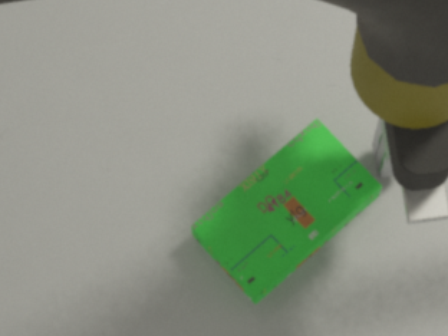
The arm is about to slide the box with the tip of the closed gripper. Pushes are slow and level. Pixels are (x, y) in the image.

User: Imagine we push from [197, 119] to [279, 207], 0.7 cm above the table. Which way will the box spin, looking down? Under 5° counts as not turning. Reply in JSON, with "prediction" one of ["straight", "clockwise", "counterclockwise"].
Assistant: {"prediction": "straight"}
